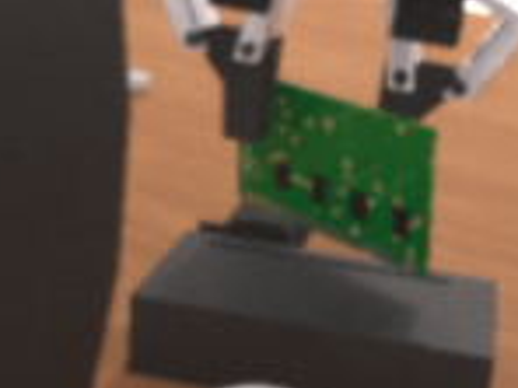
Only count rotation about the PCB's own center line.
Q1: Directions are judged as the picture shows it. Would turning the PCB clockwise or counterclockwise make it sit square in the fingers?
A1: Counterclockwise
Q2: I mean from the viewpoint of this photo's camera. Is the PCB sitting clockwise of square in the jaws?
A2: Yes
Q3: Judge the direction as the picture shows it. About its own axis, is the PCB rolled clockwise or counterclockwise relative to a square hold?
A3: Clockwise
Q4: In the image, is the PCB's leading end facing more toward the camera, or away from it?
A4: Away
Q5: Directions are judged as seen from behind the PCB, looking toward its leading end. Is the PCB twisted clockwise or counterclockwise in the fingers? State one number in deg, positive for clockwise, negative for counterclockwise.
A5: 29.5
